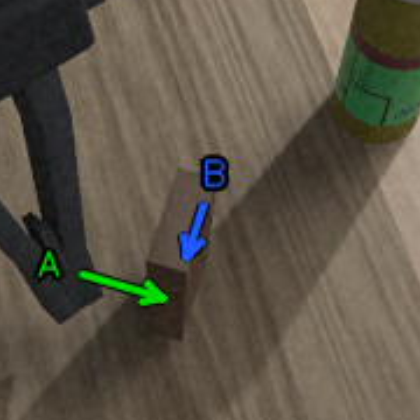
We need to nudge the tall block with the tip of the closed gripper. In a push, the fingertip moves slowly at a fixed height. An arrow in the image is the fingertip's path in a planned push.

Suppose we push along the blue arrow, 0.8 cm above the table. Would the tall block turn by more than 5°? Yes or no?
No
